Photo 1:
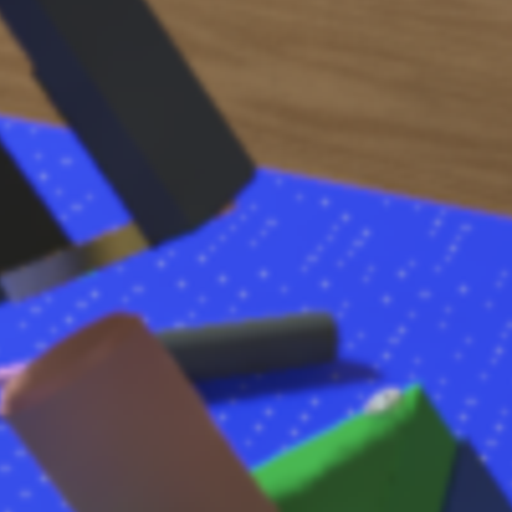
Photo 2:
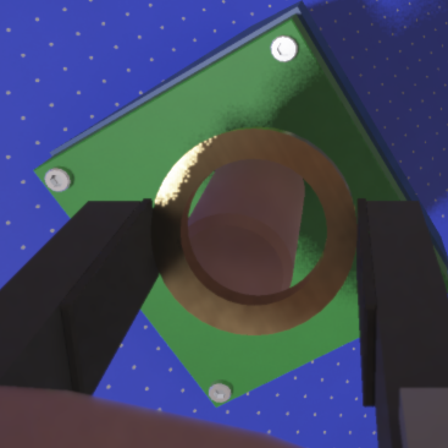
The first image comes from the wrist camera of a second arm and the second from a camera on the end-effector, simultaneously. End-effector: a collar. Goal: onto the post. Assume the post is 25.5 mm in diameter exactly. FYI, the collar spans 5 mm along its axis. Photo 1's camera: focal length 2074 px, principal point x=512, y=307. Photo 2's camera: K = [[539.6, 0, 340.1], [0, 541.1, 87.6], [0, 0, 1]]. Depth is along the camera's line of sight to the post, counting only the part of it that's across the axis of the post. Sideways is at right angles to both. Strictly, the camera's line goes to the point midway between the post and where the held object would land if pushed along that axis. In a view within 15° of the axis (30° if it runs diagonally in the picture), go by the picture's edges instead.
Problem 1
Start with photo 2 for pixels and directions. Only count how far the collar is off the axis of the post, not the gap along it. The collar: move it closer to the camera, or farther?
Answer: Farther
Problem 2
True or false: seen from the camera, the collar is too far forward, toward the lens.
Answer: True
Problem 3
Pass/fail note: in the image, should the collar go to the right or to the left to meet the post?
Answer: To the left
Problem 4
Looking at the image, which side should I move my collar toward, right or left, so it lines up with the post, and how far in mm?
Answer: Left, 2 mm
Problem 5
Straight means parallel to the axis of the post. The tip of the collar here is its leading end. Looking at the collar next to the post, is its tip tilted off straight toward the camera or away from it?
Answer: Its tip is tilted off away from the camera.
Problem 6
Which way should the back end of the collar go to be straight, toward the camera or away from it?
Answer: Away from the camera, by 13.0°.
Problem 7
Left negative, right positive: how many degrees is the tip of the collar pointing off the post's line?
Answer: 4.6°
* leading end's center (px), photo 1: x=127, y=256
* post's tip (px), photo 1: x=63, y=353
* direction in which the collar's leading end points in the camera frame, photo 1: [0.38, 0.92, 0.12]
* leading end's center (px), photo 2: x=257, y=225
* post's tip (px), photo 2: x=229, y=274
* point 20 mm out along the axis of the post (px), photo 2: x=205, y=344
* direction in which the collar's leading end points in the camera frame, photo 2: [0.00, -0.01, 1.00]
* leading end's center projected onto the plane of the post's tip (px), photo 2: x=262, y=209
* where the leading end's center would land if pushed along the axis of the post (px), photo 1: x=150, y=290
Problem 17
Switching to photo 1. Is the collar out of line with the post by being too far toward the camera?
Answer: No
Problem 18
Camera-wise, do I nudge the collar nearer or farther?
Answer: nearer
